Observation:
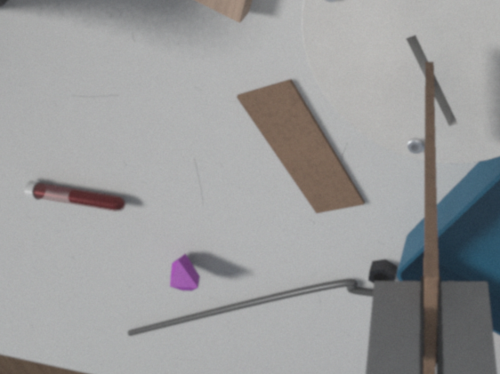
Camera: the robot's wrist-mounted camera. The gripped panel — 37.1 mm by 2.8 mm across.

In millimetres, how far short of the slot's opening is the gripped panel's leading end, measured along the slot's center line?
15.7 mm

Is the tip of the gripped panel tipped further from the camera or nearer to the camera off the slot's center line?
Further

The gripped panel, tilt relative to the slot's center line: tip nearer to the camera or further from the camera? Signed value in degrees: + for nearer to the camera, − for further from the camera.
-7

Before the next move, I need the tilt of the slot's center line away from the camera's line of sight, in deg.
33°

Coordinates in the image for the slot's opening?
(433, 83)

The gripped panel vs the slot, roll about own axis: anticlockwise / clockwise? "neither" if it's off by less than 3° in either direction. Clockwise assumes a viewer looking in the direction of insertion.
Clockwise

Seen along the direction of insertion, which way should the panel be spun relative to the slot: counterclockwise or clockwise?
It should be spun counterclockwise.

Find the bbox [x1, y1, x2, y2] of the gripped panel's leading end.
[424, 61, 433, 157]

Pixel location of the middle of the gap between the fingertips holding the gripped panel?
(430, 301)

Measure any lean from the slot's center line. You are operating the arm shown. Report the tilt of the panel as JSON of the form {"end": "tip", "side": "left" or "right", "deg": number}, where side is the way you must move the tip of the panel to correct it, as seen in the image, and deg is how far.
{"end": "tip", "side": "right", "deg": 8}

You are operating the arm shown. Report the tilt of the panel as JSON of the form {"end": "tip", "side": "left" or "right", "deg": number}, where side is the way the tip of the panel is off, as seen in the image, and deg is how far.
{"end": "tip", "side": "left", "deg": 8}

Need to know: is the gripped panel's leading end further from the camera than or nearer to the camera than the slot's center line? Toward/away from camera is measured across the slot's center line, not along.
Further

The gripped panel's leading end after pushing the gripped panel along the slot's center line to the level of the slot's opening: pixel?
(435, 87)

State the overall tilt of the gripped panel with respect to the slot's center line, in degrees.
10°
